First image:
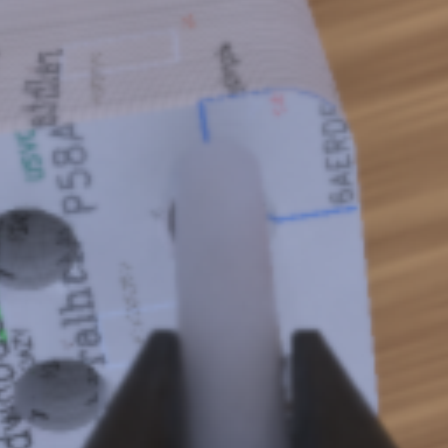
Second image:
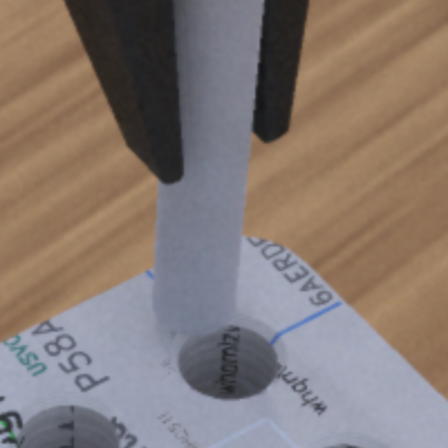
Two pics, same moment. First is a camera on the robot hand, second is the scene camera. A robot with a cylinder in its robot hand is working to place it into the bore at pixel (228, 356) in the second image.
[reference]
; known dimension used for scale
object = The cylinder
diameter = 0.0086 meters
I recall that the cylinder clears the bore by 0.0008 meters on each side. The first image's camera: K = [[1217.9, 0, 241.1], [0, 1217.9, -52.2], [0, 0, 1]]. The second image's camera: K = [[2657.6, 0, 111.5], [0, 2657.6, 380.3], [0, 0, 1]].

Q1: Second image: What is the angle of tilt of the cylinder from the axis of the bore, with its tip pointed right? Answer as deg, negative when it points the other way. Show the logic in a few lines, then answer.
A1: Tip at (193,308)
30 mm back along its center line: (207,111)
If it were straight, that would be at (203,89)
The difference has a component of 5.1 px right
At about 10.64 px/mm, that's 5.1 / 10.64 = 0.5 mm
Its tail end leans asin(0.5 / 30) = 1° that way, so its tip points left
Answer: -1
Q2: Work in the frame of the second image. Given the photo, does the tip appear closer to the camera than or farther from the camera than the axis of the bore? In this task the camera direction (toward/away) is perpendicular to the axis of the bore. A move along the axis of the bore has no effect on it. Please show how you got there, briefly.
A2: The second image: tip at (193,308), bore at (228,356)
The first image: tip at (217,169), bore at (218,225)
Let g be the gap along the axis, d the offset away from the second image's camera, and s the offset to the right in the second image
s ≈ -3.8 mm
In the second image it looks 4.7 mm out along the axis: 0.68 g + 0.74 d + 0.01 s = 4.7
In the first image it looks -5.4 mm out along the axis: 0.6 g - 0.64 d + 0.49 s = -5.4
Solving: g = 0.5 mm, d = 6.0 mm
Answer: farther
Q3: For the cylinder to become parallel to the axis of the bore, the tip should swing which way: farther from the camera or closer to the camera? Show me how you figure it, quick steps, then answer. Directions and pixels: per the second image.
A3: If it were straight, the cylinder would be seen about 44° from end-on
It's seen about 38° from end-on
Its tail end leans 44 - 38 = 6° closer to the camera, so its tip points farther from the camera
Answer: closer
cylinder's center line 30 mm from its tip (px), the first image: (233,418)
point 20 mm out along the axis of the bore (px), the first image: (237,366)
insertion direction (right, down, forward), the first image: [-0.10, -0.40, 0.91]
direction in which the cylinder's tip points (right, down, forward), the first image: [-0.06, -0.48, 0.87]
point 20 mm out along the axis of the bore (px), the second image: (237,215)
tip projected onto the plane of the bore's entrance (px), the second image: (193,311)
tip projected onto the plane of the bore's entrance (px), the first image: (216,166)
